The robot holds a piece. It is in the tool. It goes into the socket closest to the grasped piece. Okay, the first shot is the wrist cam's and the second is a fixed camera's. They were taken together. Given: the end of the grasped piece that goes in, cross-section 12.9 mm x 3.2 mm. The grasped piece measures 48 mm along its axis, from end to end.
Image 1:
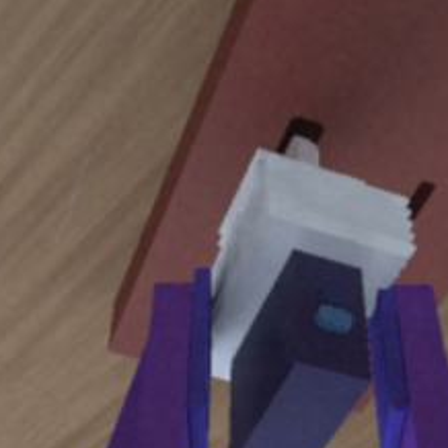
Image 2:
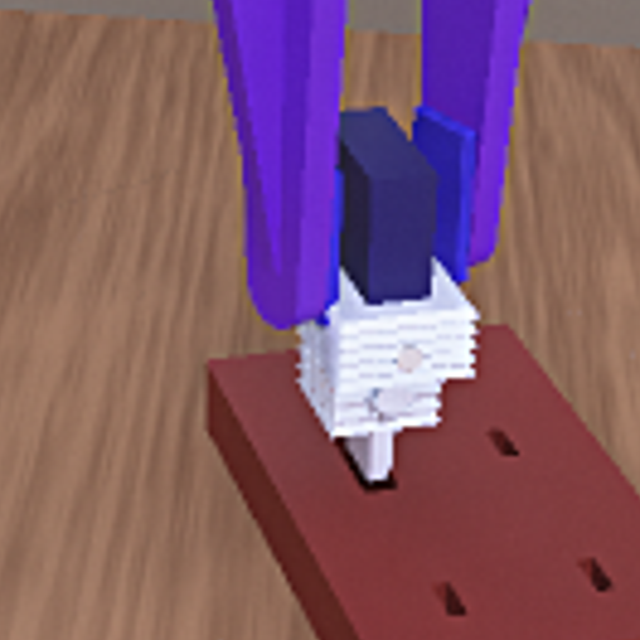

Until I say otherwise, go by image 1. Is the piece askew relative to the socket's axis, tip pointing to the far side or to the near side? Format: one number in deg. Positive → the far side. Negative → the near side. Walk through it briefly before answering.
Tip at (289, 162)
30 mm back along its center line: (293, 313)
If it were straight, that would be at (293, 314)
The difference has a component of 0.2 px to the near side
At about 5.68 px/mm, that's 0.2 / 5.68 = 0.0 mm
Its tail end leans asin(0.0 / 30) = 0° that way
Answer: 0

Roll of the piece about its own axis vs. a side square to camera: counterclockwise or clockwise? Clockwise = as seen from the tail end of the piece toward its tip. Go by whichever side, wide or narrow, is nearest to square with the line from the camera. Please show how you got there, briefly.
Across its tip, its midline runs from (281, 160) to (296, 165)
Square to the camera, that would run from (280, 163) to (297, 162)
So it's rolled about 24° clockwise
Answer: clockwise

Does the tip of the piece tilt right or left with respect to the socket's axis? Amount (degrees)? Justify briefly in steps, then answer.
Tip at (289, 162)
30 mm back along its center line: (293, 313)
If it were straight, that would be at (293, 314)
The difference has a component of 0.4 px left
At about 8.17 px/mm, that's 0.4 / 8.17 = 0.0 mm
Its tail end leans asin(0.0 / 30) = 0° that way
Answer: 0 degrees

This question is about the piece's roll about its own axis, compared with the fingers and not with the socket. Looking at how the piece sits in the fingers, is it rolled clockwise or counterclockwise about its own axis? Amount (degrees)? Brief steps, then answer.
Across its tip, its midline runs from (281, 160) to (296, 165)
Square in the fingers, that would run from (280, 162) to (297, 163)
So it's rolled about 20° clockwise
Answer: 20 degrees clockwise

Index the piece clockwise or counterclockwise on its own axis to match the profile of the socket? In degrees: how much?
0 degrees

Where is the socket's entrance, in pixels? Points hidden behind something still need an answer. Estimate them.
(289, 160)

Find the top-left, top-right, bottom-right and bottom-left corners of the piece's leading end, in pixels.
(293, 135), (309, 140), (284, 189), (269, 184)

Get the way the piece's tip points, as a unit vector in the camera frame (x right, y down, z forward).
[0.00, -0.74, 0.67]

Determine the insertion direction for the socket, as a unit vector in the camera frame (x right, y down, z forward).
[-0.01, -0.74, 0.67]

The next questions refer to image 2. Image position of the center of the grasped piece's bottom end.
(365, 463)

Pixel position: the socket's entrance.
(365, 462)

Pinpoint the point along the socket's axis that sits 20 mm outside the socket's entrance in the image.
(370, 335)

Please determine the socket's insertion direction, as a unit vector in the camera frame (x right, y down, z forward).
[-0.09, 0.83, 0.54]

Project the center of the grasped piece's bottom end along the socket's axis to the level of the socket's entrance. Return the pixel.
(365, 463)

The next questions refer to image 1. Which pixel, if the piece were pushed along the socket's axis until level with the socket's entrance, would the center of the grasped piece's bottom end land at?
(288, 162)
